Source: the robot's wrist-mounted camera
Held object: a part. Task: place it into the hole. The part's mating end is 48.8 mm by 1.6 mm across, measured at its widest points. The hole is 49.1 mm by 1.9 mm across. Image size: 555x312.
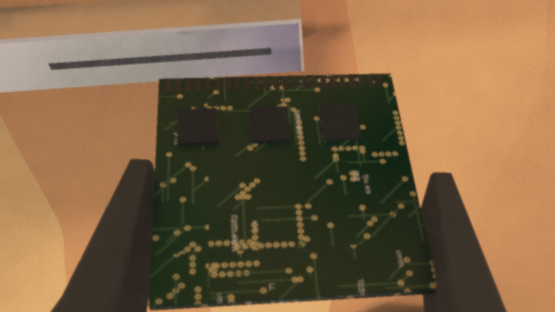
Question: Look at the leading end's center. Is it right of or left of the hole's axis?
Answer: right
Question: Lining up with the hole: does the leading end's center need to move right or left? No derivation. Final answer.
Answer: left
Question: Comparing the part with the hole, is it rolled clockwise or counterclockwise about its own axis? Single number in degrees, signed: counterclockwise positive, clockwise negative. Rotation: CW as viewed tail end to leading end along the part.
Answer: -5
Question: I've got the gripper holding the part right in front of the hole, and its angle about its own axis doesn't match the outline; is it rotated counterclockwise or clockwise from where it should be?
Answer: It's rotated 5° clockwise from where it should be.
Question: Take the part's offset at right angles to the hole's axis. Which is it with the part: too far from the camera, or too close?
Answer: Too close to the camera, 6.3 mm.
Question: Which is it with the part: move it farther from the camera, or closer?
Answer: Move it farther from the camera, 6.3 mm.
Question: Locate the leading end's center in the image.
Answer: [276, 78]
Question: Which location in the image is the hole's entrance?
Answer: [161, 58]
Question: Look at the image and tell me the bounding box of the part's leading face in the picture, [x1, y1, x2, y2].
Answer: [161, 72, 388, 83]
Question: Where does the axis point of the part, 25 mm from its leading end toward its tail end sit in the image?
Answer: [285, 169]
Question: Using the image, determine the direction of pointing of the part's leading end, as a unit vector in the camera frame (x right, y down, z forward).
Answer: [-0.10, -0.82, 0.56]
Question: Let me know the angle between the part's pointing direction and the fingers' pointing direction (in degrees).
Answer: 6
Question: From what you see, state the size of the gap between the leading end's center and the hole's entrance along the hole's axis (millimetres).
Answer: 11.5
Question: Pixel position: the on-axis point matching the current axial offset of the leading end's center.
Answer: [158, 95]
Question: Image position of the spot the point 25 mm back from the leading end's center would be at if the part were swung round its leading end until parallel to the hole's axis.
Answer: [282, 168]
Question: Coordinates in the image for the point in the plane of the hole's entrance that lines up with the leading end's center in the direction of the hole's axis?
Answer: [274, 41]
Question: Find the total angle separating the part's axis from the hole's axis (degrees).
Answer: 1
